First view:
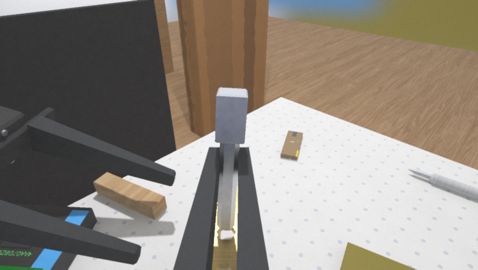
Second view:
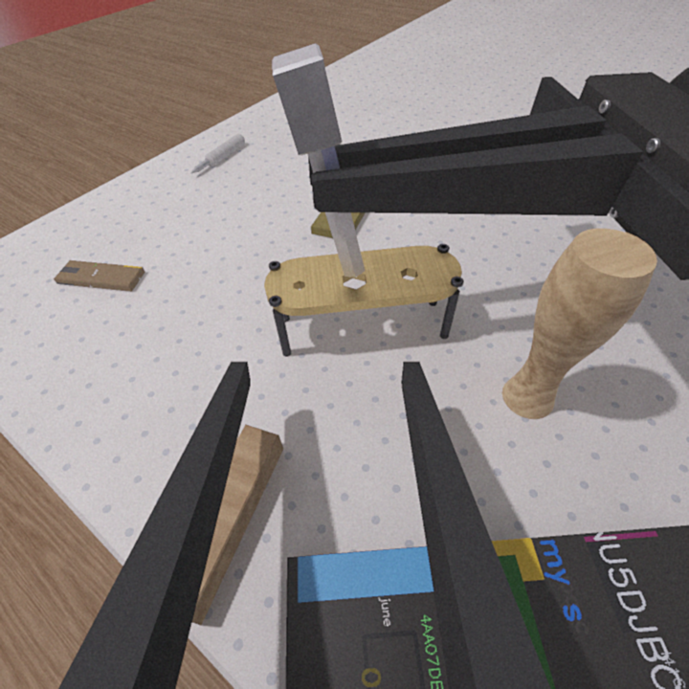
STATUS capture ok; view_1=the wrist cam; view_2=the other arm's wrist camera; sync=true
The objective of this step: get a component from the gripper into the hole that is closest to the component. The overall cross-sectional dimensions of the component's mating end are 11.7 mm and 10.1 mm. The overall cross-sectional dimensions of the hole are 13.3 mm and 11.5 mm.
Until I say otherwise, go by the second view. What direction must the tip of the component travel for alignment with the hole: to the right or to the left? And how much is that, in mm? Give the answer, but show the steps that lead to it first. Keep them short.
Leading end at (354, 270), hole at (354, 279)
Gap along the axis ≈ 5.9 mm
Pushed straight in, it lands at (354, 279)
Its miss has a component of 0.1 px to the left
Scale that way ≈ 2.05 px/mm
Offset = 0.1 / 2.05 = 0.0 mm
Answer: 0.0 mm
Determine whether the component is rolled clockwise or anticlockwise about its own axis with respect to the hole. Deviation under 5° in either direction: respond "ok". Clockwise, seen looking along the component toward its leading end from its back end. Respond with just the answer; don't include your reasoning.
ok
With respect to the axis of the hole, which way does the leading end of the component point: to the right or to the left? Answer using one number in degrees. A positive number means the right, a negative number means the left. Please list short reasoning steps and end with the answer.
Leading end at (354, 270)
50 mm back along its center line: (327, 172)
If it were straight, that would be at (352, 172)
The difference has a component of 25.4 px to the left
At about 2.58 px/mm, that's 25.4 / 2.58 = 9.8 mm
Its back end leans asin(9.8 / 50) = 11° that way, so its leading end points to the right
Answer: 11
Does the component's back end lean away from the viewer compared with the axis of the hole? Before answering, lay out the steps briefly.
If it were straight, the component would be seen about 48° from end-on
It's seen about 51° from end-on
Its back end leans 51 - 48 = 3° away from the viewer, so its leading end points toward the viewer
Answer: Yes
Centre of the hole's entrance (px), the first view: (226, 231)
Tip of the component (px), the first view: (225, 225)
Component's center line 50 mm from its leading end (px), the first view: (229, 157)
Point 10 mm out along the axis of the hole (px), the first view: (225, 221)
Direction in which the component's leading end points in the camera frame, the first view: [-0.06, 0.93, 0.37]
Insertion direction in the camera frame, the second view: [0.04, 0.62, 0.78]
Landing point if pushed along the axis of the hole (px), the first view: (225, 231)
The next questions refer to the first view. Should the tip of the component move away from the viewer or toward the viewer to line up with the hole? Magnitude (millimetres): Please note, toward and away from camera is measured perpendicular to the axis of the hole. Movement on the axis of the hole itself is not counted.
Toward, 0.1 mm
